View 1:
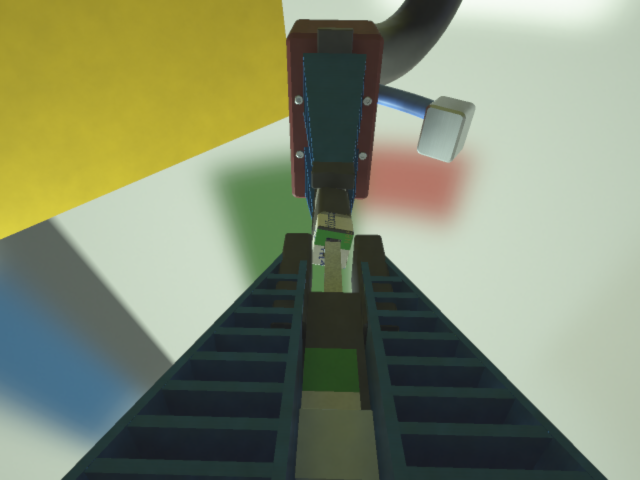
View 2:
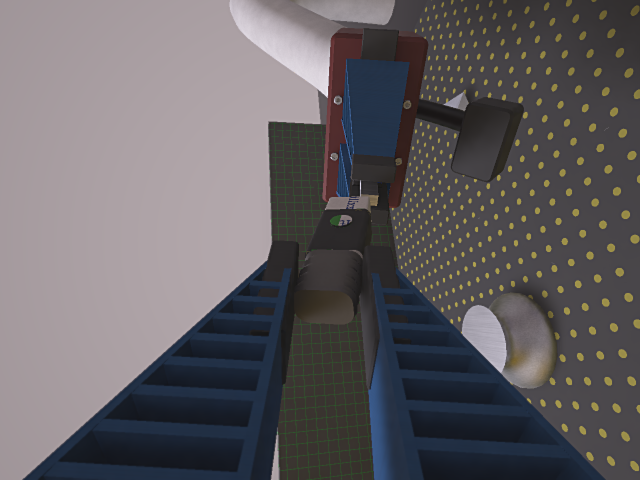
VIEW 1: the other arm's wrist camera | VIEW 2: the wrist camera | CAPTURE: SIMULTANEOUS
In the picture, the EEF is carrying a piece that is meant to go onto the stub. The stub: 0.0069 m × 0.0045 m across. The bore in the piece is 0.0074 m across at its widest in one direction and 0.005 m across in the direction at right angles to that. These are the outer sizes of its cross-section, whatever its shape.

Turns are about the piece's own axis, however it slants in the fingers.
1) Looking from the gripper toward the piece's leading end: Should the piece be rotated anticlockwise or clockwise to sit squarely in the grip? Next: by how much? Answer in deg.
clockwise, 10 degrees
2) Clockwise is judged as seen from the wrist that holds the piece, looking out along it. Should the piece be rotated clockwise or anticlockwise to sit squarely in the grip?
clockwise
